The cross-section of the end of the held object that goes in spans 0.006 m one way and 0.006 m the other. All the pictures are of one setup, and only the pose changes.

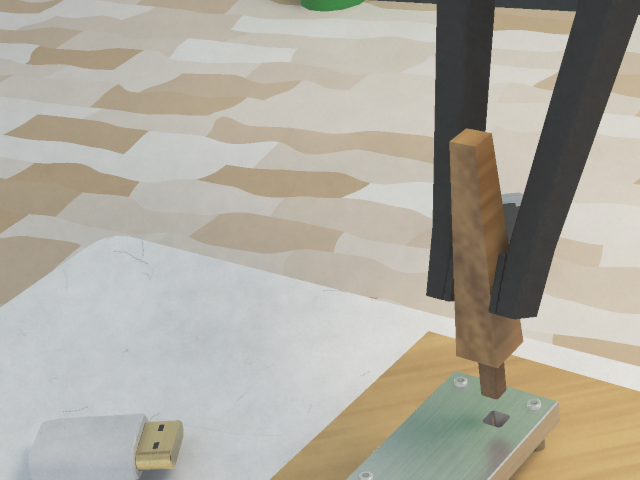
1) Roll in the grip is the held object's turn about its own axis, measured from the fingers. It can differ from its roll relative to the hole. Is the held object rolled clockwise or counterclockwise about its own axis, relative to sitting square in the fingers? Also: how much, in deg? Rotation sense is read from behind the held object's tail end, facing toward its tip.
0.0 degrees

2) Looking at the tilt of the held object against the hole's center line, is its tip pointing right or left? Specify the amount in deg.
0.0 degrees

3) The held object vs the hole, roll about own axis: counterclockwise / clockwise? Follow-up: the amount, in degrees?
0.0 degrees

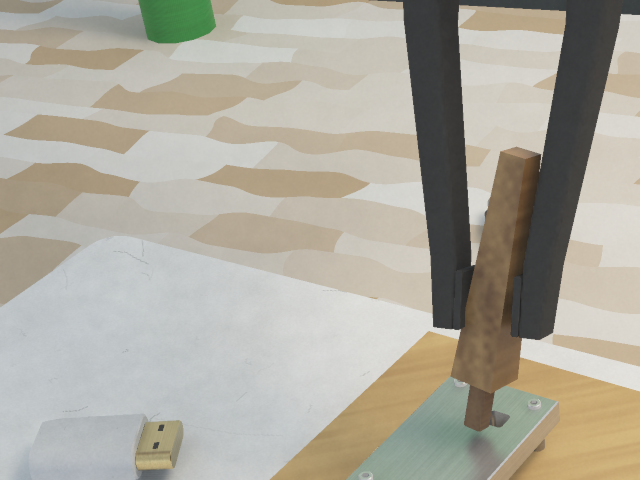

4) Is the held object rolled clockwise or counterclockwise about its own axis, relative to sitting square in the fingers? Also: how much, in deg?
13.0 degrees clockwise

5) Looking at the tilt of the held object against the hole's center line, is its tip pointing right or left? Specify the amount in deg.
13.3 degrees left

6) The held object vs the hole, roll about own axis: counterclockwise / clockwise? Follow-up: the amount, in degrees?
2.0 degrees clockwise

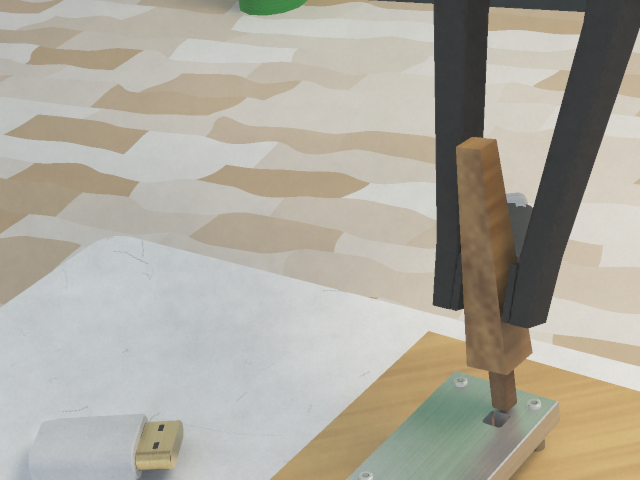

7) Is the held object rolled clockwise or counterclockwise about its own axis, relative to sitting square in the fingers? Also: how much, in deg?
5.7 degrees clockwise

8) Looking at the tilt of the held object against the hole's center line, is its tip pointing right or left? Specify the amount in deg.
1.1 degrees right

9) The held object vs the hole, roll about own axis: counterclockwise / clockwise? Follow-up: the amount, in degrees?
0.3 degrees clockwise

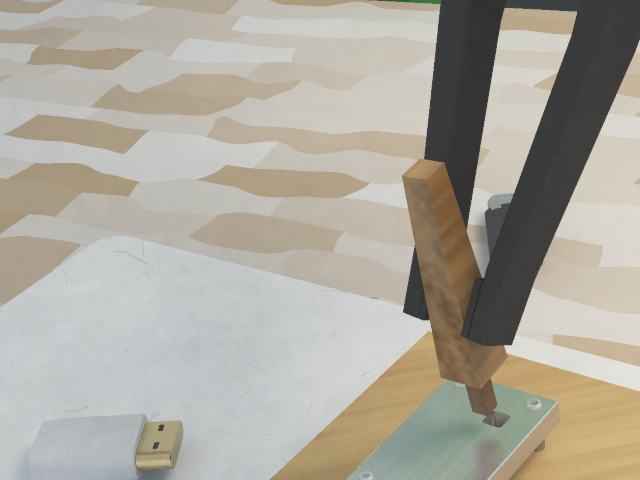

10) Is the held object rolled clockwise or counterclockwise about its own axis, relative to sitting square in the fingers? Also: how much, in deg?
6.2 degrees counterclockwise

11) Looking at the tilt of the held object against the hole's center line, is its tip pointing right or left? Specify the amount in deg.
7.0 degrees right

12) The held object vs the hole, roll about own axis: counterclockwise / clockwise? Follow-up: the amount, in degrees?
2.2 degrees clockwise

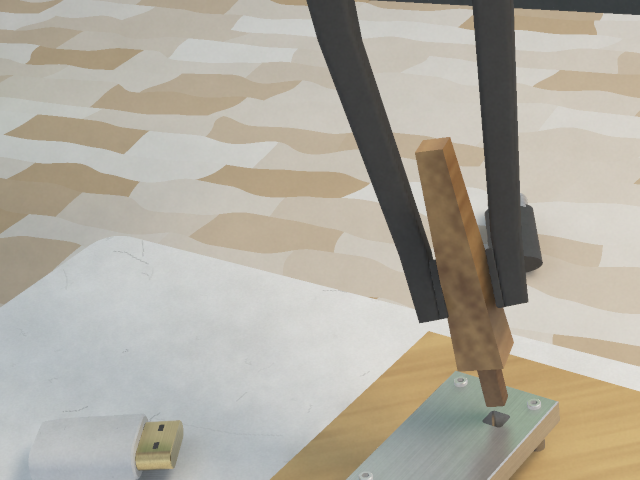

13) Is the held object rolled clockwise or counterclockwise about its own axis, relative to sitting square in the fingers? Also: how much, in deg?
13.9 degrees clockwise

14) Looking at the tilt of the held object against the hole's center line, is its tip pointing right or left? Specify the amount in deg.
7.8 degrees right

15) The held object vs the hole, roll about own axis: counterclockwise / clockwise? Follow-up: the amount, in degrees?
18.8 degrees counterclockwise

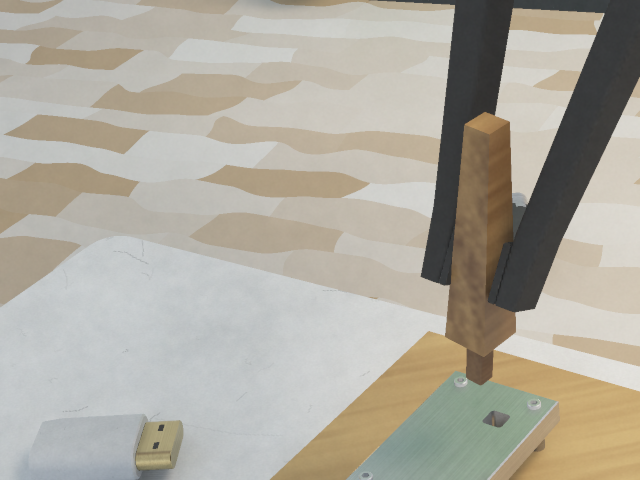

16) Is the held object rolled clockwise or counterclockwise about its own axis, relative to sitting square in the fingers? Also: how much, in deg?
7.0 degrees clockwise

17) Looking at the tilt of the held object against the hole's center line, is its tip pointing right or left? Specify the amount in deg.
5.6 degrees left

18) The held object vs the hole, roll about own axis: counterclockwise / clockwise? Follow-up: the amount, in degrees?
7.0 degrees clockwise

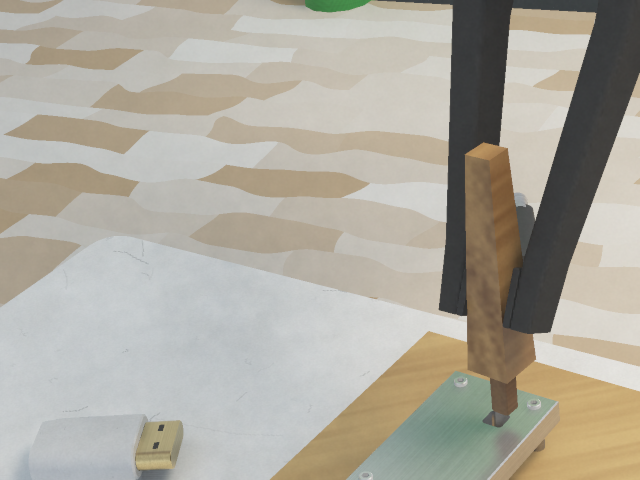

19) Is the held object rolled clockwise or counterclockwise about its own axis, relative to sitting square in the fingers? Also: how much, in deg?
4.6 degrees clockwise

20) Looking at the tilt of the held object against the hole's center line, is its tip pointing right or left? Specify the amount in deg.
0.6 degrees left

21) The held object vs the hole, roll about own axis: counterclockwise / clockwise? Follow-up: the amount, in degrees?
4.6 degrees clockwise

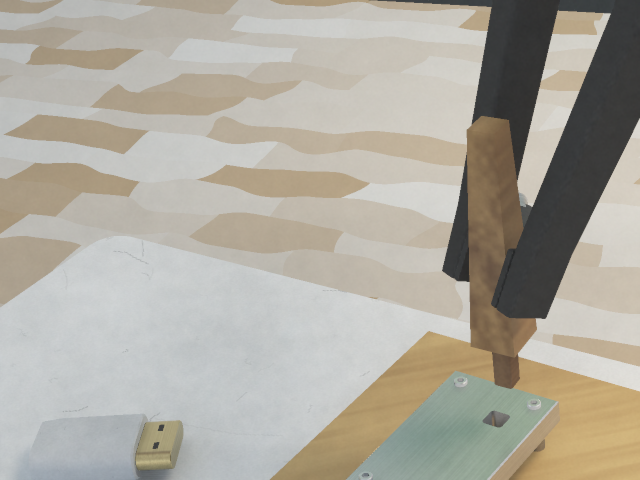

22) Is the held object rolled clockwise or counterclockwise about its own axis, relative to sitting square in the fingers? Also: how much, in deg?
27.0 degrees counterclockwise

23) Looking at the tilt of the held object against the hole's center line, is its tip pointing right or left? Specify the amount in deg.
0.4 degrees left

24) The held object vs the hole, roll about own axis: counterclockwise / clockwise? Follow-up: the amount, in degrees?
4.0 degrees counterclockwise
